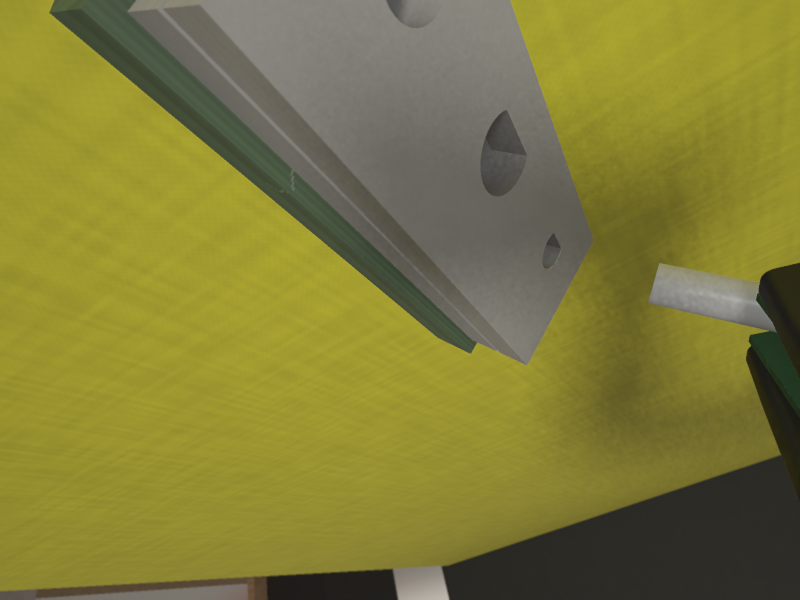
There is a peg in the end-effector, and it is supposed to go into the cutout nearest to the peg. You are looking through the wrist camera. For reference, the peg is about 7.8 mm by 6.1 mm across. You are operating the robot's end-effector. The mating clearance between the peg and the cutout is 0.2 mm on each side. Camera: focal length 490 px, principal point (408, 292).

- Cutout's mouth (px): (553, 250)
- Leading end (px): (653, 282)
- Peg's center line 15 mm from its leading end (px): (747, 302)
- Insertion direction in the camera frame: [-0.73, -0.31, 0.61]
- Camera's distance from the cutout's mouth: 11.0 cm
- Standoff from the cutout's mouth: 21.1 mm
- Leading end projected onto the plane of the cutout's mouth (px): (551, 253)

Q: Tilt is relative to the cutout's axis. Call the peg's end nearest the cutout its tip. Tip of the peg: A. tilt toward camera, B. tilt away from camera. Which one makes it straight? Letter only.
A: B

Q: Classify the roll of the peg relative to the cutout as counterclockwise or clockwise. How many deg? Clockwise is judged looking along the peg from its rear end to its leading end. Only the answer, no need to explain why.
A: Clockwise, 18 degrees

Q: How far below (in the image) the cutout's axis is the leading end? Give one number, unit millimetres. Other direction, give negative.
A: +0.6

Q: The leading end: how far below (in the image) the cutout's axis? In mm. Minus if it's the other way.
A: +0.6

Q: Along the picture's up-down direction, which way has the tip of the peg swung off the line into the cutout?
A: Downward
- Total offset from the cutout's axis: 0.6 mm
